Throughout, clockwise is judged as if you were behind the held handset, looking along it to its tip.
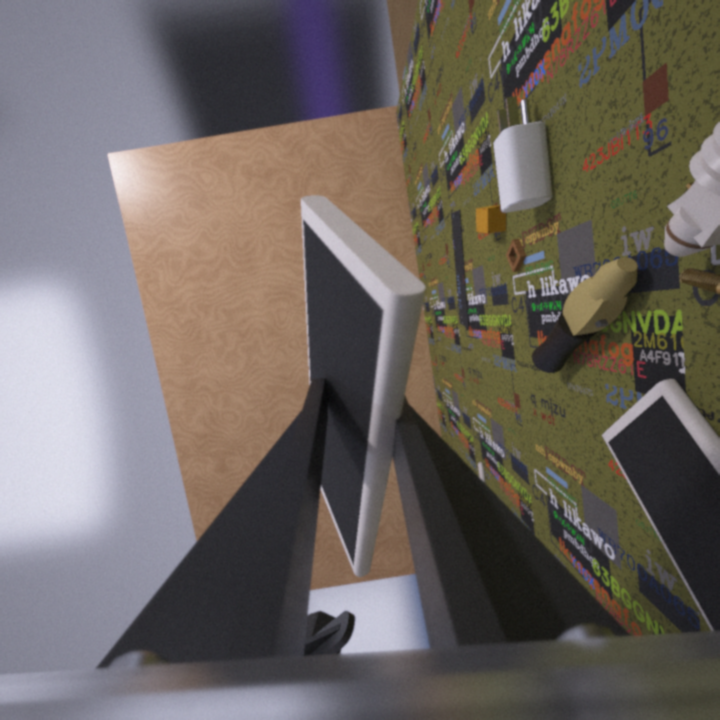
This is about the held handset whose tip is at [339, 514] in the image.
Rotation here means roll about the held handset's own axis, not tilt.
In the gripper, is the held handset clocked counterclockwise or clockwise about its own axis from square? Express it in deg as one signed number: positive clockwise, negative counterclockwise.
-22
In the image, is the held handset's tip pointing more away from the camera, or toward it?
away
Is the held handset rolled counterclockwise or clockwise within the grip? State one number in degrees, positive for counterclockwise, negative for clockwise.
22
